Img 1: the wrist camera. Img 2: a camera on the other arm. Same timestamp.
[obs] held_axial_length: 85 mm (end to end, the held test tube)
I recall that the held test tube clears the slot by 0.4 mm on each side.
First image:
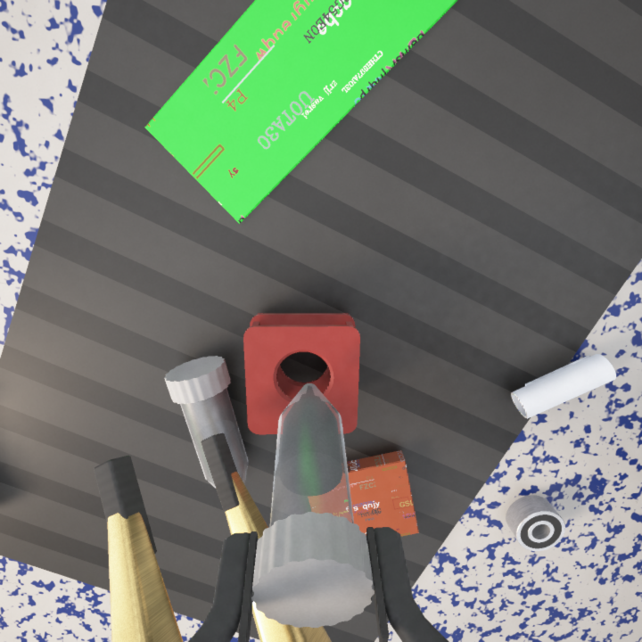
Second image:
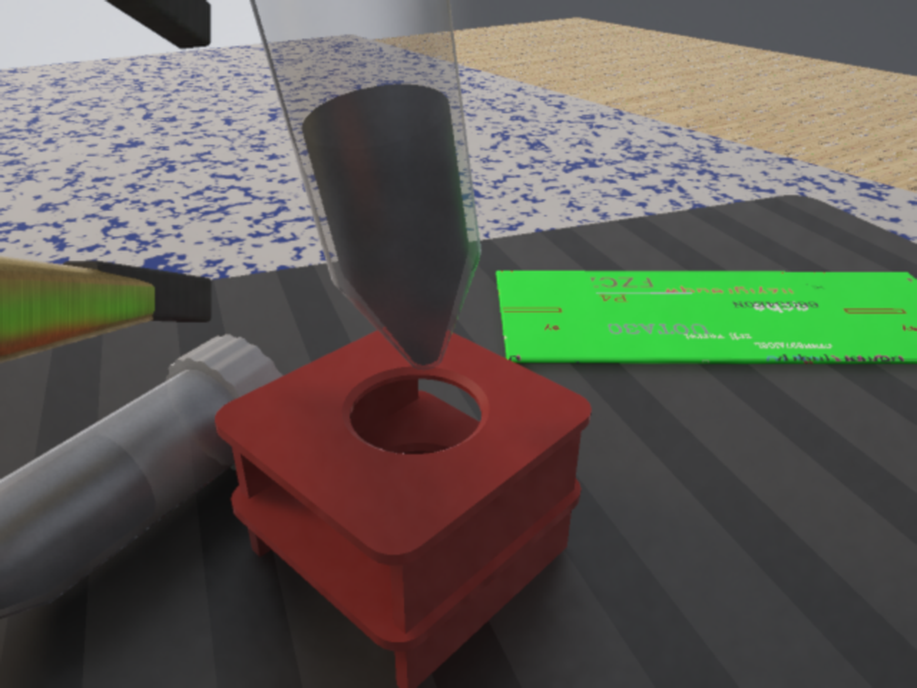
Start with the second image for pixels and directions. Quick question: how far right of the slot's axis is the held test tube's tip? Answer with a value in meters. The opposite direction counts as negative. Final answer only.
+0.002

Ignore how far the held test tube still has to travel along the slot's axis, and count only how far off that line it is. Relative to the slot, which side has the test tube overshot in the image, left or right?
Right

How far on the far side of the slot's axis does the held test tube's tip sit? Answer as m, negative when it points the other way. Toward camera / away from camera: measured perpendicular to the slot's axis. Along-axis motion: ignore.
-0.002

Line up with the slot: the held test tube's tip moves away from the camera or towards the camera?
away

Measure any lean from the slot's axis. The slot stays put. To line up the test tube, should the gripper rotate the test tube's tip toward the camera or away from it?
Rotate the tip 9° toward the camera.
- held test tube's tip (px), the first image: [309, 389]
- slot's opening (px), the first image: [303, 378]
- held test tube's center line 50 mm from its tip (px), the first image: [311, 481]
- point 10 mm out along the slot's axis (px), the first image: [303, 387]
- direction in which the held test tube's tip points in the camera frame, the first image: [-0.04, -0.47, 0.88]
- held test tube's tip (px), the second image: [426, 358]
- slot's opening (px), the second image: [416, 406]
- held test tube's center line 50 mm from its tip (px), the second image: [371, 95]
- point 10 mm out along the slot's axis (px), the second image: [414, 363]
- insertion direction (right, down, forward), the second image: [-0.01, 0.85, 0.52]
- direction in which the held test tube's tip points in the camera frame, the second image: [0.13, 0.75, 0.65]
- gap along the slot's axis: 0.012 m
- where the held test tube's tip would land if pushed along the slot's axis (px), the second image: [427, 412]
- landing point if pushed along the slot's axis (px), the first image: [309, 377]

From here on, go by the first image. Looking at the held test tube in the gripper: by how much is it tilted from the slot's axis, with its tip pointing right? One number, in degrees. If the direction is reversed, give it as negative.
-1
